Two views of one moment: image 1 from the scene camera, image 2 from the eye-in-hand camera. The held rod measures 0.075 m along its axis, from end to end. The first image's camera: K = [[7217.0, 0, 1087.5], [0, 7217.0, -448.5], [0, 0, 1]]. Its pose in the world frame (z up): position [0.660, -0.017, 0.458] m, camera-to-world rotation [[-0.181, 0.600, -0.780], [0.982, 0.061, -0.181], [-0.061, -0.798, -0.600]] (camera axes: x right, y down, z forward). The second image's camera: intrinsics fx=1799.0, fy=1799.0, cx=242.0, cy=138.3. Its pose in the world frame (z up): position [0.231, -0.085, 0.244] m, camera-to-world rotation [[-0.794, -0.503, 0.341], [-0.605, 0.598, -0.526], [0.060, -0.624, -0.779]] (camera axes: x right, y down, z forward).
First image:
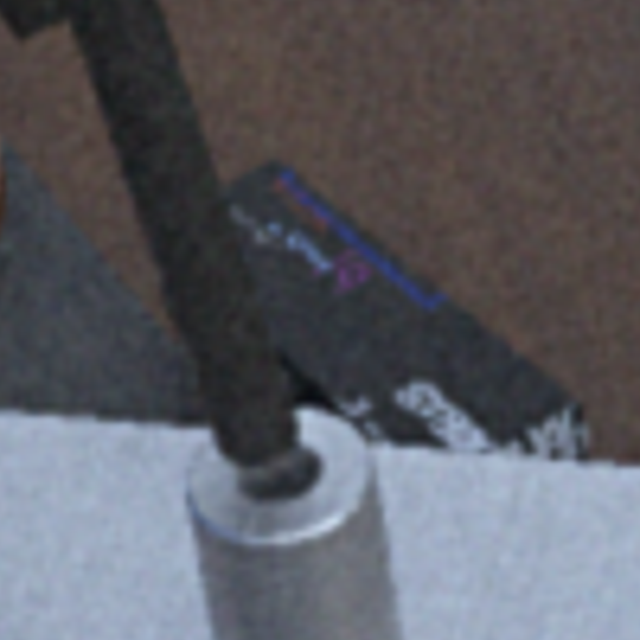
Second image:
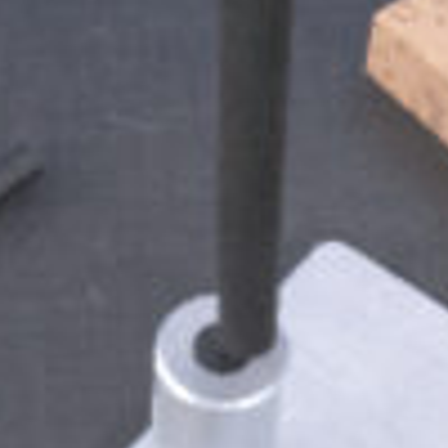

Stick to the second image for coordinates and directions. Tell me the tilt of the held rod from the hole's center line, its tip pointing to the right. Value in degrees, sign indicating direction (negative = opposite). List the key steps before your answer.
Tip at (247, 335)
30 mm back along its center line: (252, 134)
If it were straight, that would be at (266, 162)
The difference has a component of 17.0 px to the left
At about 10.58 px/mm, that's 17.0 / 10.58 = 1.6 mm
Its upper end leans asin(1.6 / 30) = 3° that way, so its tip points to the right
Answer: 3
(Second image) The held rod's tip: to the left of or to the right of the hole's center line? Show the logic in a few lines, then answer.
Tip at (247, 335), hole at (222, 348)
Gap along the axis ≈ 2.0 mm
Pushed straight in, it lands at (245, 345)
Its miss has a component of 22.6 px to the right
Scale that way ≈ 9.29 px/mm
Offset = 22.6 / 9.29 = 2.4 mm
Answer: right
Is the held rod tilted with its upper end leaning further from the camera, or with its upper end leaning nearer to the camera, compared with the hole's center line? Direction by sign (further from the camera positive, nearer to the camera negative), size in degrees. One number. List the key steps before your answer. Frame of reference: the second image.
Tip at (247, 335)
30 mm back along its center line: (252, 134)
If it were straight, that would be at (266, 162)
The difference has a component of 27.9 px further from the camera
At about 8.28 px/mm, that's 27.9 / 8.28 = 3.4 mm
Its upper end leans asin(3.4 / 30) = 7° that way, so its tip points nearer to the camera
Answer: 7
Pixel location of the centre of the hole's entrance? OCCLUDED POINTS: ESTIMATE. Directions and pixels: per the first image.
(278, 472)
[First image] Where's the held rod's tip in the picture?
(258, 434)
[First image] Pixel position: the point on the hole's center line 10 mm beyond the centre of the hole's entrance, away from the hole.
(261, 375)
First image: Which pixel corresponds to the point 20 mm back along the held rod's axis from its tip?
(198, 258)
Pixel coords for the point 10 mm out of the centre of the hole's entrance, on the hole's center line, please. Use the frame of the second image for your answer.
(227, 296)
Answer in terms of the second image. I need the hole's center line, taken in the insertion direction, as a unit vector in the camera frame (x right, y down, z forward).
[-0.06, 0.62, 0.78]
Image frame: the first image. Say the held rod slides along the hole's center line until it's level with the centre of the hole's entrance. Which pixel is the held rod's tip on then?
(261, 454)
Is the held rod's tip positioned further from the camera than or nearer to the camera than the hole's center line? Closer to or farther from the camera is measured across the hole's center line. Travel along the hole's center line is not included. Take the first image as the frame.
further
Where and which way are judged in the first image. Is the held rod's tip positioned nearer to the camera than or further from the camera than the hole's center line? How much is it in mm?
2.3 mm further
